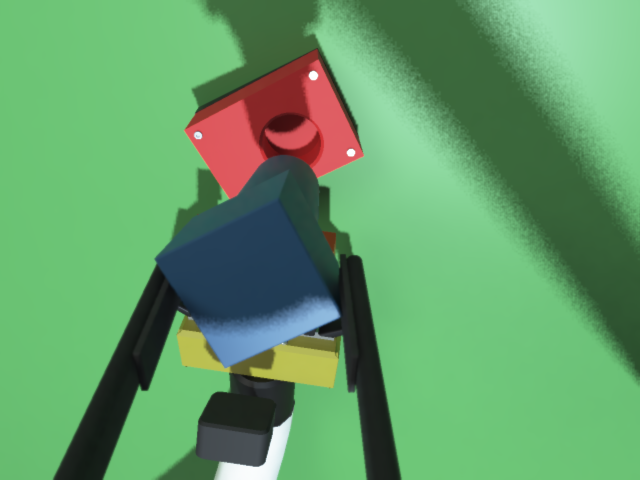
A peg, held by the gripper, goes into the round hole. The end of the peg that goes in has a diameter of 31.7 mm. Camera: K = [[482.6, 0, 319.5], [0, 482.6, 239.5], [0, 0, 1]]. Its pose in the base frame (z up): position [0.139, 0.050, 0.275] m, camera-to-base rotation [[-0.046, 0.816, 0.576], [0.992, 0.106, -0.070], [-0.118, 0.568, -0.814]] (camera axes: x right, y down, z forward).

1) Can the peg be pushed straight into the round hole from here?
Not yet. Tilt the peg's rear end 3 deg right and 12 deg to the far side, pivoting on its leading end. Shift the peg 1.5 mm right and 4.4 mm to the near side. Then guide it straight in.

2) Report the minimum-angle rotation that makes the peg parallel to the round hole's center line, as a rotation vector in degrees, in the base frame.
[-2, 12, -2]

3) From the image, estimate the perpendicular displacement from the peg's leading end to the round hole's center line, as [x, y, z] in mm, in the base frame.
[-4.3, 1.7, -0.6]

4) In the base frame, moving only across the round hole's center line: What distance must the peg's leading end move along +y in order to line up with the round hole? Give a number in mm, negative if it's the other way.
+1.7

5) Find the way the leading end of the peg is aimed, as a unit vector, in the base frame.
[0.29, -0.09, -0.95]

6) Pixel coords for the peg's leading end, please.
(284, 189)

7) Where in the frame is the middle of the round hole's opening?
(291, 144)

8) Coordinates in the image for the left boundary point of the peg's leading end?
(250, 186)

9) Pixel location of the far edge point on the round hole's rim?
(289, 171)

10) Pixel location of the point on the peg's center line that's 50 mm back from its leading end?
(274, 219)

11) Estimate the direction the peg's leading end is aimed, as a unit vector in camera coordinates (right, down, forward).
[0.01, -0.32, 0.95]

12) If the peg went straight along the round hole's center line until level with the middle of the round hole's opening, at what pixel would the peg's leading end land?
(288, 152)
